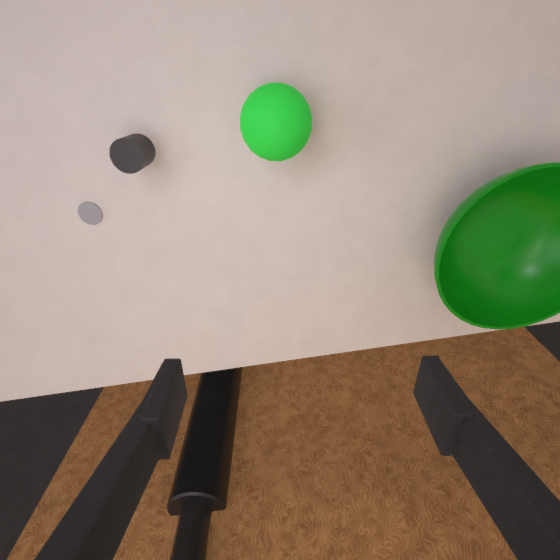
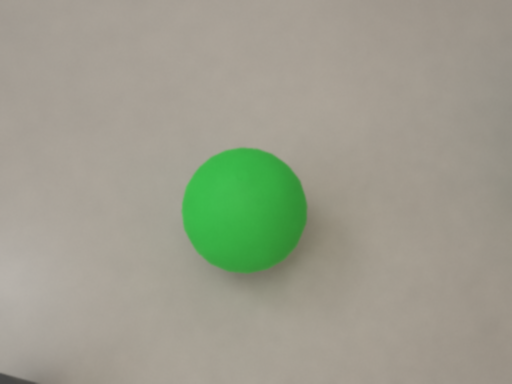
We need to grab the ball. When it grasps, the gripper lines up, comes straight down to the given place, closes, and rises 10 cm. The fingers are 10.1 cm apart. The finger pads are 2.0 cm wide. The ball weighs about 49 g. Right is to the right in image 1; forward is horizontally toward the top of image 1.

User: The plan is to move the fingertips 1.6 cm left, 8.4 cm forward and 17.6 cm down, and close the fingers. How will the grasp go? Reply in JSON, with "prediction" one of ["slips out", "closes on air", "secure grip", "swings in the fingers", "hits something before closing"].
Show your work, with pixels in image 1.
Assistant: Open fingertips: (201, 125) and (334, 124)
Their height above the table: 2.4 cm
Way in: clear.
The fingers overlap it by 3.0 cm from their tips.
Width at the pads: 5.3 cm
Once gripped, the pads press on it head-on.
Weight: about 49 g
Center of mass: (276, 123), 0.1 cm horizontally from the middle of where it's gripped
The pads can hold that.
Answer: {"prediction": "secure grip"}

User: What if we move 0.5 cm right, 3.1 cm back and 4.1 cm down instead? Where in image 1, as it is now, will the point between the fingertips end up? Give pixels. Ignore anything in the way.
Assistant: (304, 363)

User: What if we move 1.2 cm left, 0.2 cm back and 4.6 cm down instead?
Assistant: (274, 318)

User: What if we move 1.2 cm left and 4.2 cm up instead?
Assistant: (274, 468)

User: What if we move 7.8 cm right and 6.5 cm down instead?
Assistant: (425, 296)
